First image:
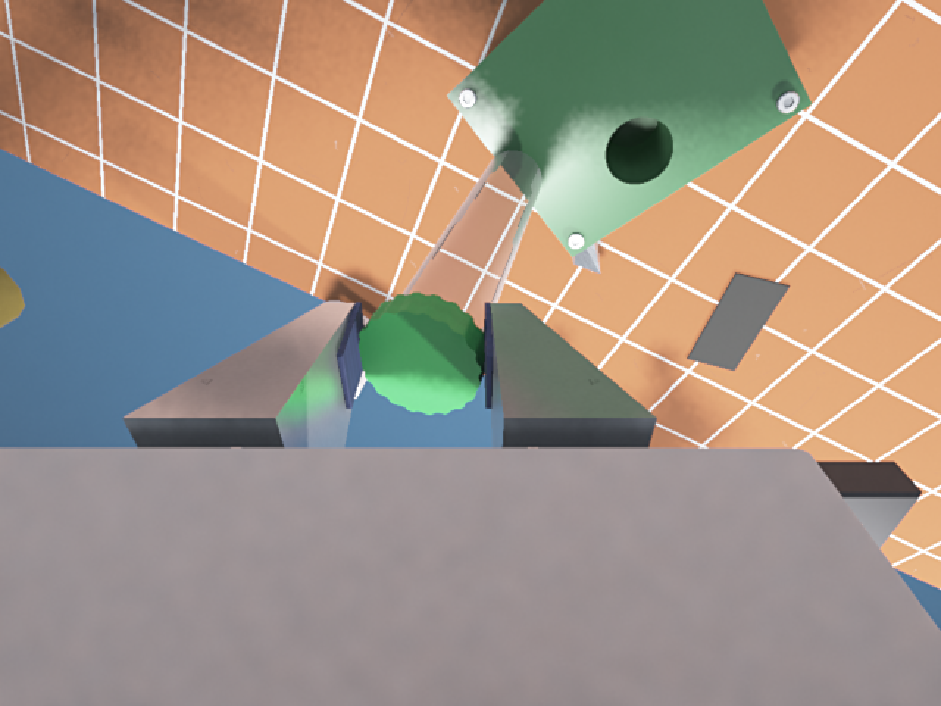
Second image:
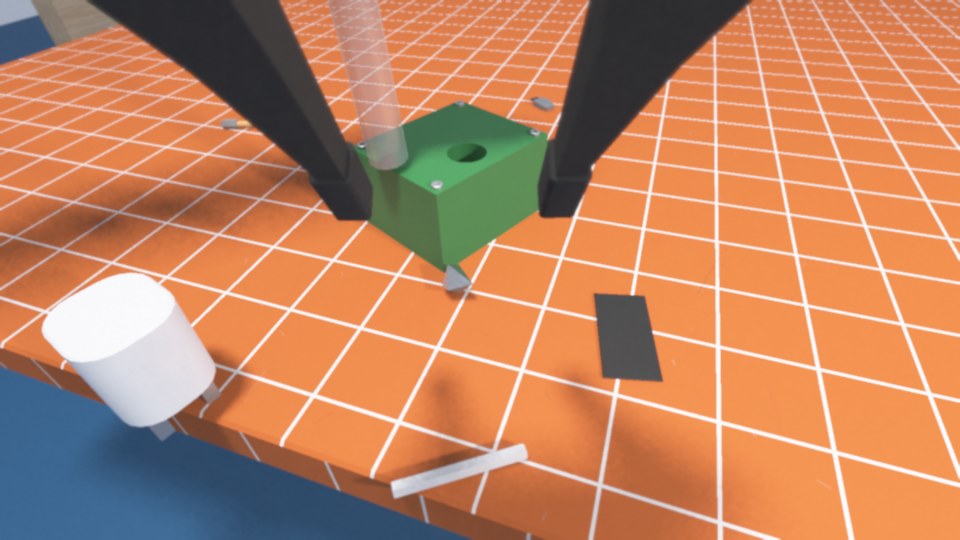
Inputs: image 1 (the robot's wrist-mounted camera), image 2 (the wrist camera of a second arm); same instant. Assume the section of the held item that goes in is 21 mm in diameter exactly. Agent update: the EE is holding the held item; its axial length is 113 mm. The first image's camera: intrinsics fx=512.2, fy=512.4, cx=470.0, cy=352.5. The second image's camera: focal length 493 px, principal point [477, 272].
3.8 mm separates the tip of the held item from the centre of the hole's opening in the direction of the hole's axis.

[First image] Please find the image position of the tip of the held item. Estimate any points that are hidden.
[513, 179]
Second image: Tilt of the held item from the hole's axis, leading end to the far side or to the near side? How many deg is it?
0.7° to the far side
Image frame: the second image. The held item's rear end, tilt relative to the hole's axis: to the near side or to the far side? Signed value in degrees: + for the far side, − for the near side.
-0.7
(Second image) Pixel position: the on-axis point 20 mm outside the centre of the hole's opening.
[465, 119]
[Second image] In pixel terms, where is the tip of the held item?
[389, 160]
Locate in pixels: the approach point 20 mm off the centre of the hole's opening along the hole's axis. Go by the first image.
[643, 169]
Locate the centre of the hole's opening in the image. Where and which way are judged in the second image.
[466, 152]
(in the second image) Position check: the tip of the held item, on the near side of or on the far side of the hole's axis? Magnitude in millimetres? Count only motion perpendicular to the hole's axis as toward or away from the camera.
9 mm to the near side
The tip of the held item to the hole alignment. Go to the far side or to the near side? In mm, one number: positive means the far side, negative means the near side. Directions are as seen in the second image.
9
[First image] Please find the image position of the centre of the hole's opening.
[638, 152]
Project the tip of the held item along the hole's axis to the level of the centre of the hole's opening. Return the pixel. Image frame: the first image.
[514, 175]
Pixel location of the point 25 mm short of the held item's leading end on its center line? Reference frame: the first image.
[500, 204]
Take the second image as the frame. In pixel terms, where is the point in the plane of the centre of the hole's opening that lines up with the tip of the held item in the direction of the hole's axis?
[390, 167]
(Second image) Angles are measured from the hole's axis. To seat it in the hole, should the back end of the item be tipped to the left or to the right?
right
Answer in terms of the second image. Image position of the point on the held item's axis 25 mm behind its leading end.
[379, 117]
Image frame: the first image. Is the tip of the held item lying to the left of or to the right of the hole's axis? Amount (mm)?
43 mm left
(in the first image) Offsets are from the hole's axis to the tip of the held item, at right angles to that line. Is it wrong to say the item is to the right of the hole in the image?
Yes
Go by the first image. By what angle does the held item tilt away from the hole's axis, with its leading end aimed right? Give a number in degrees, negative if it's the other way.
2.9
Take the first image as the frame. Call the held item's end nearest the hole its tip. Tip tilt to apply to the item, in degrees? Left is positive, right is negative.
+2.9°
